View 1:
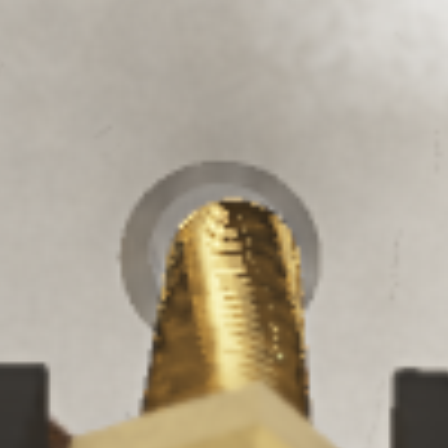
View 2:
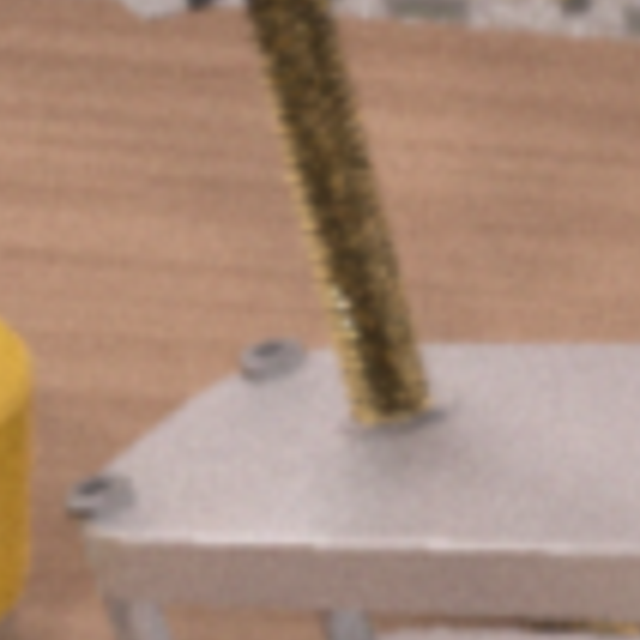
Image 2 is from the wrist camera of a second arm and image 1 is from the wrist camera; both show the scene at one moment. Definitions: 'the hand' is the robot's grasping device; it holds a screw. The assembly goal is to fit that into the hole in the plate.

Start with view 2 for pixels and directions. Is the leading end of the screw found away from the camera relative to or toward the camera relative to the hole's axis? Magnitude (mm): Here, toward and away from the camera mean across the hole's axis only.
0.1 mm toward

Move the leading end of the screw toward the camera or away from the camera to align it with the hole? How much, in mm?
0.1 mm away

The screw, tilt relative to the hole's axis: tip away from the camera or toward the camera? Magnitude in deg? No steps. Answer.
1 degree toward

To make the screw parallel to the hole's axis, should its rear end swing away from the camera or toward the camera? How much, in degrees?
1 degree toward

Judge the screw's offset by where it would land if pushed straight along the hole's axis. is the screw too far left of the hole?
yes

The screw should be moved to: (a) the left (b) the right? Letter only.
b
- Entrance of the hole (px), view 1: [220, 259]
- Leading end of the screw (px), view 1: [233, 260]
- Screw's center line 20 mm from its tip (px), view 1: [228, 360]
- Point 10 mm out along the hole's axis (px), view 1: [218, 302]
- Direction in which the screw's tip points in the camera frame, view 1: [0.01, -0.28, 0.96]
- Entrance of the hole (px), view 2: [401, 409]
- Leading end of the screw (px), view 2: [392, 409]
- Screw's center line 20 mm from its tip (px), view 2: [339, 203]
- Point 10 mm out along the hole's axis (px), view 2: [375, 308]
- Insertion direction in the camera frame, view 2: [0.22, 0.88, 0.43]
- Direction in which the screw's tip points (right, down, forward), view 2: [0.21, 0.89, 0.41]
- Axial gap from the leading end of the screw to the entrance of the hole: 0.2 mm
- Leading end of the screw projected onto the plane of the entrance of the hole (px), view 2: [393, 411]
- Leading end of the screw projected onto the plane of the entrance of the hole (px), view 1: [233, 259]
